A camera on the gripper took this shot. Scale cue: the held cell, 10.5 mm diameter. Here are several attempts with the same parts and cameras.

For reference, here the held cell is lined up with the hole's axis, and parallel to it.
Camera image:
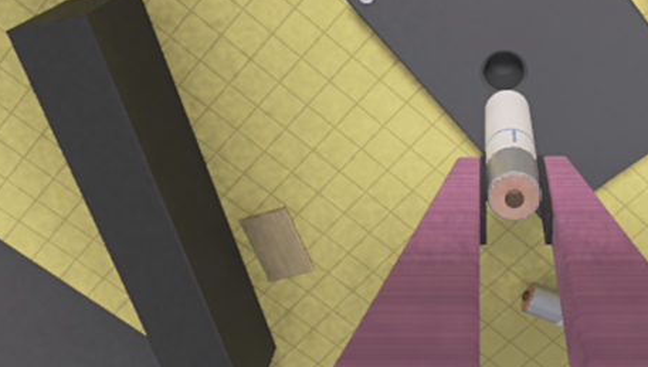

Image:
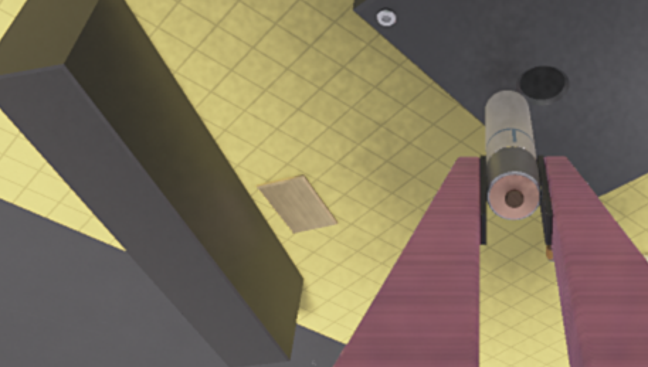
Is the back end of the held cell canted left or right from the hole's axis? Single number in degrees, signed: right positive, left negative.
1
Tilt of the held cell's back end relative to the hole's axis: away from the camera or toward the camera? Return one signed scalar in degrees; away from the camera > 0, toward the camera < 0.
-22
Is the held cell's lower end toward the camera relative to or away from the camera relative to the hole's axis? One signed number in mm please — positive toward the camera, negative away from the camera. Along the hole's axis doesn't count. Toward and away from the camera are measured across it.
-1.8
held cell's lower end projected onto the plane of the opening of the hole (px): (506,94)
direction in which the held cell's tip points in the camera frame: [0.00, -0.40, 0.92]

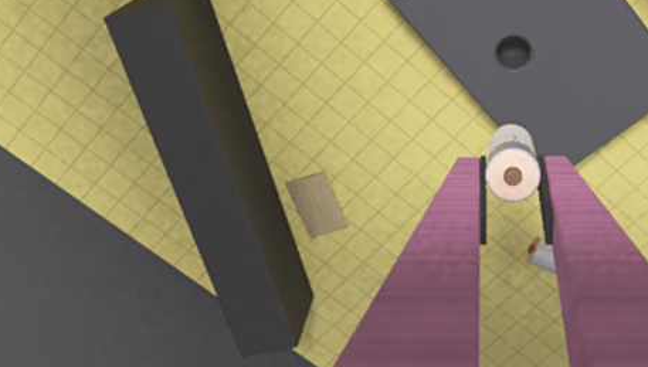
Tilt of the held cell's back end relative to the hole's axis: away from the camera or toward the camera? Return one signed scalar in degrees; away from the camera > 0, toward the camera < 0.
-17
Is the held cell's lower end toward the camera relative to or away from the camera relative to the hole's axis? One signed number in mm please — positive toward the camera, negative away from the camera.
-0.5
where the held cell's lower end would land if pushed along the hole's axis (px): (503,56)
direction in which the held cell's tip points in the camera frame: [0.03, -0.11, 0.99]

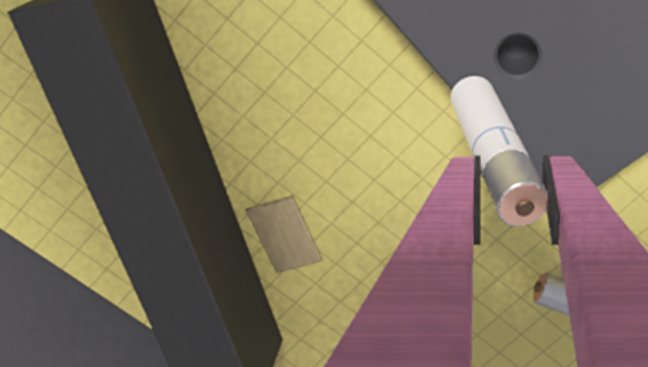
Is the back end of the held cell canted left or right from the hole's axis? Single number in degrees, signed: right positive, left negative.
13
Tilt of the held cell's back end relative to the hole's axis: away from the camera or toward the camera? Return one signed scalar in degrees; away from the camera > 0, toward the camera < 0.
9
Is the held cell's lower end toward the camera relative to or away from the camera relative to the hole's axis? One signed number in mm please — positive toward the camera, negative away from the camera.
-0.7
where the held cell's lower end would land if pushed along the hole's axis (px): (472,61)
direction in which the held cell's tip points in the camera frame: [-0.24, -0.52, 0.82]
